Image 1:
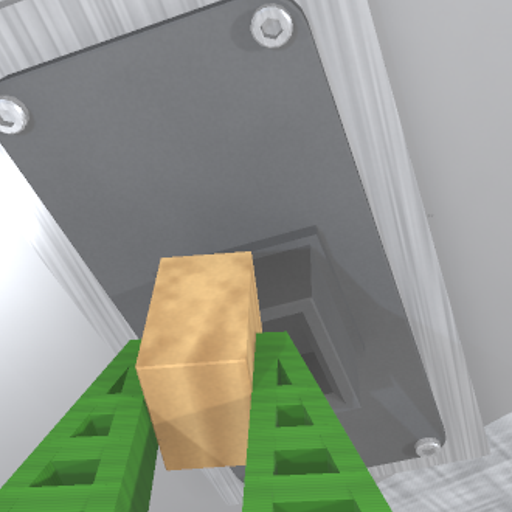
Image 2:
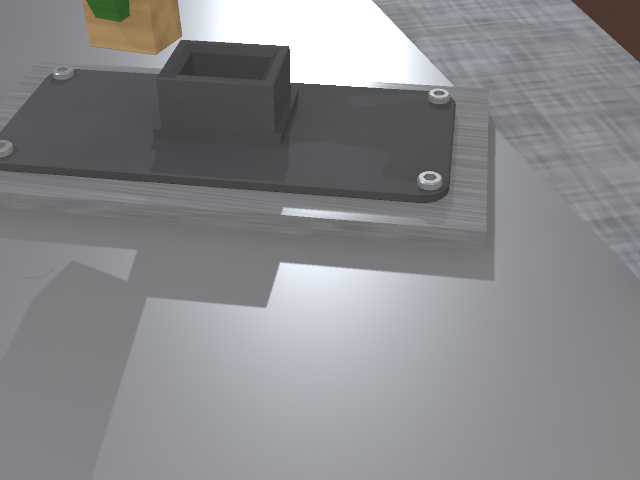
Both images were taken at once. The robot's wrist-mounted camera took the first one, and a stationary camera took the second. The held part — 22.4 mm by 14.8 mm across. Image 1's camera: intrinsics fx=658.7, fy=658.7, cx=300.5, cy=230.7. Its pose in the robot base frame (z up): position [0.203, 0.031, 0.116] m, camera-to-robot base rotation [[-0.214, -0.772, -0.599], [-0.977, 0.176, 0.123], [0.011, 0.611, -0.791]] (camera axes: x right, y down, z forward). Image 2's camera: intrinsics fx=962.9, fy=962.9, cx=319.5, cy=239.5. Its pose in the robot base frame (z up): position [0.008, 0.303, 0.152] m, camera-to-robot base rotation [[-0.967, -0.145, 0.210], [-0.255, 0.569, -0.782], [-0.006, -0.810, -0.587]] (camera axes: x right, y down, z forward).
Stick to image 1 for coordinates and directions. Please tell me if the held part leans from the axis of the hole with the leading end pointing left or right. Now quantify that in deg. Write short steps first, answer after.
Leading end at [215, 305]
20 mm back along its center line: [206, 394]
If it were straight, that would be at [203, 399]
The difference has a component of 2.3 px right
At about 6.76 px/mm, that's 2.3 / 6.76 = 0.3 mm
Its rear end leans asin(0.3 / 20) = 1° that way, so its leading end points left
Answer: 1° left
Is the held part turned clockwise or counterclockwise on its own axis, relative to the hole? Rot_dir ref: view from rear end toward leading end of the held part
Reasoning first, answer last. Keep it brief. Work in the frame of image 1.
Across its leading end, its midline runs from [173, 308] to [258, 302]
Matched to the hole, that would run from [176, 316] to [255, 294]
So it's rolled about 15° clockwise
Answer: Clockwise
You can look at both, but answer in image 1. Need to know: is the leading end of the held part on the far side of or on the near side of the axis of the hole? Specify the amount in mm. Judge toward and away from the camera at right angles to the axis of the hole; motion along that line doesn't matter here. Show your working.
Image 1: leading end at [215, 305], hole at [275, 372]
Image 2: leading end at [136, 41], hole at [224, 61]
Let g be the gap along the axis, d the offset away from image 1's camera, and s the offset to the right in image 1
s ≈ -11.9 mm
In image 1 it looks -11.2 mm out along the axis: 0.76 g + 0.64 d + 0.04 s = -11.2
In image 2 it looks 6.9 mm out along the axis: 0.9 g - 0.27 d + 0.33 s = 6.9
Solving: g = 5.2 mm, d = -22.9 mm
Answer: 22.9 mm to the near side
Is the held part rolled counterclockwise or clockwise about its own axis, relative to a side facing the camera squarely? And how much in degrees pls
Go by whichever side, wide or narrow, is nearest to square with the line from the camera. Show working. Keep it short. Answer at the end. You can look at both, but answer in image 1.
Across its leading end, its midline runs from [173, 308] to [258, 302]
Square to the camera, that would run from [172, 301] to [258, 309]
So it's rolled about 13° counterclockwise
Answer: 13° counterclockwise
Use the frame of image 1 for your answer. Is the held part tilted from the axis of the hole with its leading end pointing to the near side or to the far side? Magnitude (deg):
3° to the far side
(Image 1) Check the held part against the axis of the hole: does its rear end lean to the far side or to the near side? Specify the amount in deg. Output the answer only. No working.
3° to the near side
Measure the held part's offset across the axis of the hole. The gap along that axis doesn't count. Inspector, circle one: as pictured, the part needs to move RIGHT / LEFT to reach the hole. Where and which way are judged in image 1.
Right
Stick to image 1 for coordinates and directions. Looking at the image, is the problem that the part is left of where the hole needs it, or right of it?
It's left of it.
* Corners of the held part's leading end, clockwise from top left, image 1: [161, 257], [251, 250], [264, 348], [184, 354]
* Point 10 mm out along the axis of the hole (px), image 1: [274, 413]
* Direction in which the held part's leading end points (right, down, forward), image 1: [-0.03, -0.57, 0.82]
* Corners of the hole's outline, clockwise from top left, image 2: [191, 46], [271, 51], [260, 76], [176, 71]
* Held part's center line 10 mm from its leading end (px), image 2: [131, 8]
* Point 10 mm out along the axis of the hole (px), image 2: [222, 29]
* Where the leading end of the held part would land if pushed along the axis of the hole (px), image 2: [138, 58]
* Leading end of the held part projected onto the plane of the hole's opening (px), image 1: [218, 284]
